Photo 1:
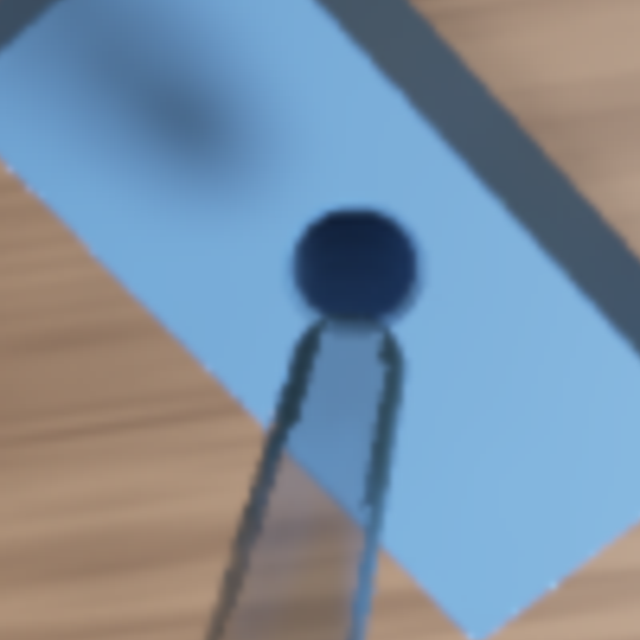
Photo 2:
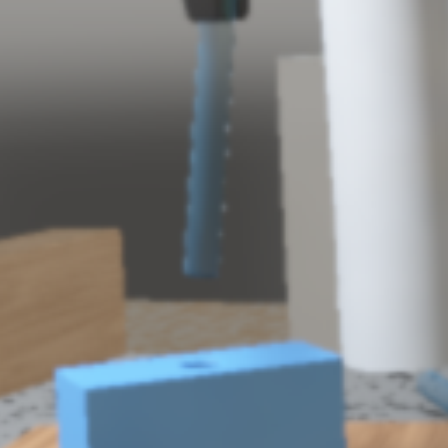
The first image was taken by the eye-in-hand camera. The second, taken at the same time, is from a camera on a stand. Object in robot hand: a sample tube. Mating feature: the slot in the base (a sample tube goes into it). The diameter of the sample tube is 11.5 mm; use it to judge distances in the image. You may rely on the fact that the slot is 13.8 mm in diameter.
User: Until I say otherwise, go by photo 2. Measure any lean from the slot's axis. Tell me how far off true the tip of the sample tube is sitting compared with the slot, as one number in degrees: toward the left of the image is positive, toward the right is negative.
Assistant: 7°
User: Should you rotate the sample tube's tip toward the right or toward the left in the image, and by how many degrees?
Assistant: Toward the right, 7°
